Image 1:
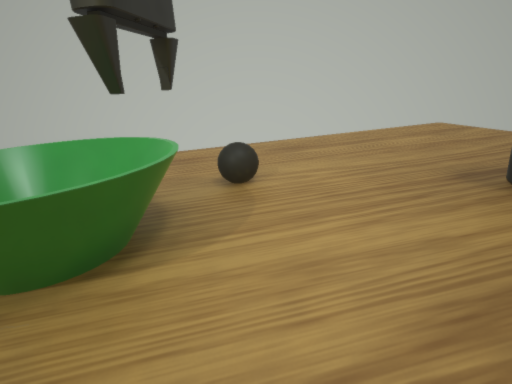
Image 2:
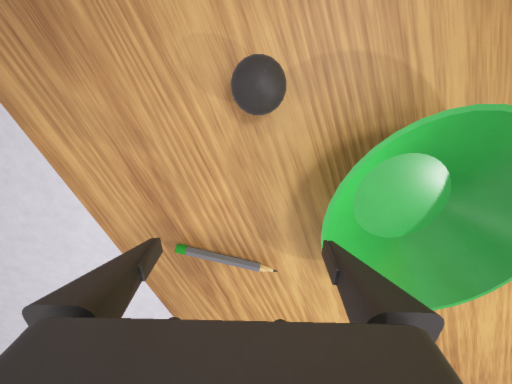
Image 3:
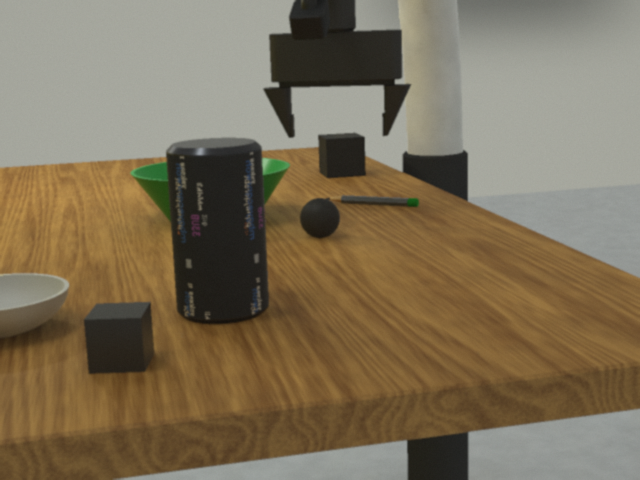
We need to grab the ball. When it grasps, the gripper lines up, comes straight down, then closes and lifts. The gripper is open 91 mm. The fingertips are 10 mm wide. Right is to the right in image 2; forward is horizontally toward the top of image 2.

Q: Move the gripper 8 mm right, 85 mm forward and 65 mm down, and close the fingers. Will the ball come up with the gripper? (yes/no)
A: yes
